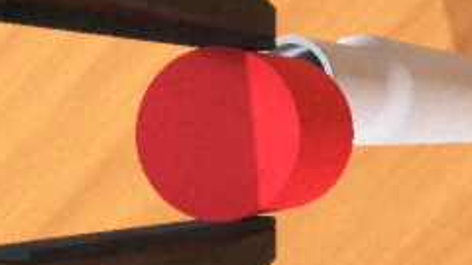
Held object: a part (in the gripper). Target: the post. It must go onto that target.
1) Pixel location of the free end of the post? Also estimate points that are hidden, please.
(289, 83)
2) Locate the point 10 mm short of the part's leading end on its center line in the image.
(241, 133)
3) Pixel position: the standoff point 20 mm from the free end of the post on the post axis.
(198, 74)
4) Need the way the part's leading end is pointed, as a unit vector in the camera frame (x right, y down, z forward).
[0.21, -0.01, 0.98]
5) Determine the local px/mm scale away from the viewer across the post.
8.3
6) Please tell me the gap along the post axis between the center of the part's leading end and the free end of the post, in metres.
0.0103
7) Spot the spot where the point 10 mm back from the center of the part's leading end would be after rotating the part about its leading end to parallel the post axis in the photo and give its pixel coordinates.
(234, 132)
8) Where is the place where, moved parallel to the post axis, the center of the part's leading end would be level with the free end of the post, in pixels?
(322, 132)
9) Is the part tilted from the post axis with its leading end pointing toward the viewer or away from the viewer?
Away
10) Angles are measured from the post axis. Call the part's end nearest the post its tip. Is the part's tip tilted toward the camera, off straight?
No.
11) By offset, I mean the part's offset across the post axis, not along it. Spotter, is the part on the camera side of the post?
Yes
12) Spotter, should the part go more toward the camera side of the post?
No
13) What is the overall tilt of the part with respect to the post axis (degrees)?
4
